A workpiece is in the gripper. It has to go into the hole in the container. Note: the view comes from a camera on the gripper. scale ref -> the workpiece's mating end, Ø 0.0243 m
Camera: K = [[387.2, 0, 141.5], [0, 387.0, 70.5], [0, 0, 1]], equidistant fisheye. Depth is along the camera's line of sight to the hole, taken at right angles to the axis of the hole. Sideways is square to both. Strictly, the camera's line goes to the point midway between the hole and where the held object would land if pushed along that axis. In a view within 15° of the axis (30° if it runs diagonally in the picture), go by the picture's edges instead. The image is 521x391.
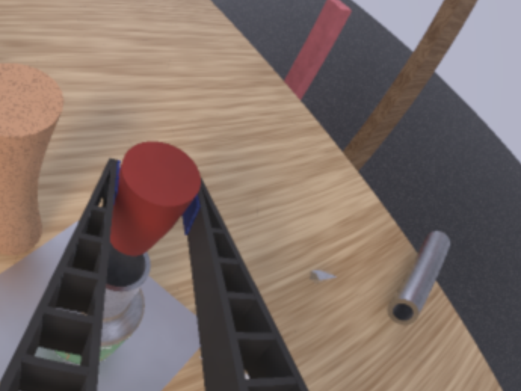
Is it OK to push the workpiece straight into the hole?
Yes. It's lined up and straight, so slide it straight in.
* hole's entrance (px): [118, 261]
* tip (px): [131, 234]
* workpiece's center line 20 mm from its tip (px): [144, 208]
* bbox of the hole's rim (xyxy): [90, 237, 145, 286]
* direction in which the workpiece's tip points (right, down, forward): [-0.25, 0.78, 0.58]
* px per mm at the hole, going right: 2.3
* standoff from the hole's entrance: 26.1 mm
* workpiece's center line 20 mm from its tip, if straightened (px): [144, 208]
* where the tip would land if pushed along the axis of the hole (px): [118, 261]
